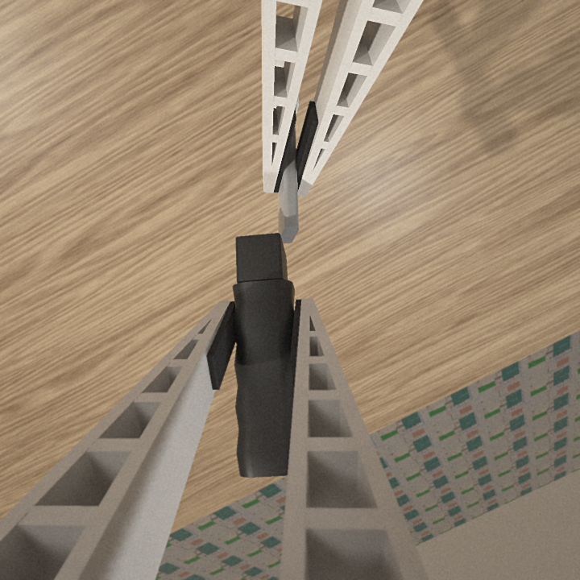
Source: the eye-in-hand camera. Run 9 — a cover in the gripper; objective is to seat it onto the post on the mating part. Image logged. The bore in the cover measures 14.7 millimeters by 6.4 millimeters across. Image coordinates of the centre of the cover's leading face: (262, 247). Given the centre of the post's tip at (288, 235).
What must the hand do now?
Swing the cover's rear end 2° to the left and 3° nearer to the camera, pivoting on its leading end. Roll it 17° clockwise, as seen from its rear end. Shift the cover 9.4 mm to the right and 3.0 mm further from the camera. Then guide it straight on.
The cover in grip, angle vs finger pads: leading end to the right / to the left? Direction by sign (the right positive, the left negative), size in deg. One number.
-3
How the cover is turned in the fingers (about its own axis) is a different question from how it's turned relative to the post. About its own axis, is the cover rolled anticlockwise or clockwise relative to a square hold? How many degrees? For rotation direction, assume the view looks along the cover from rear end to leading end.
0°
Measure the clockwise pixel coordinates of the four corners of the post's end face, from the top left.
(285, 226), (300, 227), (291, 243), (277, 242)
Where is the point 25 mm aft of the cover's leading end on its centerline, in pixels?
(266, 316)
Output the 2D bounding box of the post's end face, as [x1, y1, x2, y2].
[277, 226, 300, 243]
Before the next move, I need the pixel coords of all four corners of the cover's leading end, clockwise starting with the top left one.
(234, 236), (280, 232), (286, 256), (248, 259)
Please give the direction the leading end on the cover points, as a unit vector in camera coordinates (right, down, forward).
[-0.06, -0.96, 0.26]
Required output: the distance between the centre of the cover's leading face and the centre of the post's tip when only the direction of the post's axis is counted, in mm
5.9
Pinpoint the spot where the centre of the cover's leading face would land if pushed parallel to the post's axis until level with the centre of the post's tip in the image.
(262, 232)
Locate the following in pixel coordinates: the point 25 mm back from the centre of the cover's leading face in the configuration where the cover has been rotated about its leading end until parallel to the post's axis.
(262, 315)
